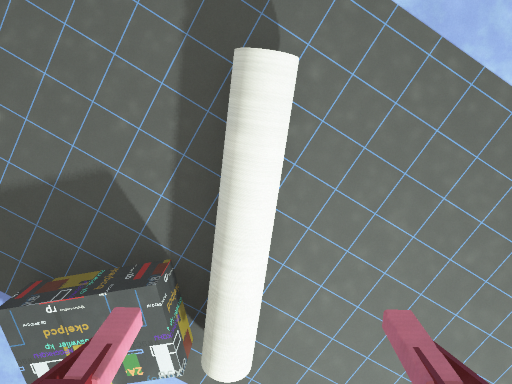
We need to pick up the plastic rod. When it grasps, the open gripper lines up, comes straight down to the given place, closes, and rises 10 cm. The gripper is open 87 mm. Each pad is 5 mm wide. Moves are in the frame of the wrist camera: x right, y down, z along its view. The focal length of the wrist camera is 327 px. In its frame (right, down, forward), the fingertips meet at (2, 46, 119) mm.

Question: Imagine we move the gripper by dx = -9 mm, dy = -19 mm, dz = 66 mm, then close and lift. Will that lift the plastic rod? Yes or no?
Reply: No
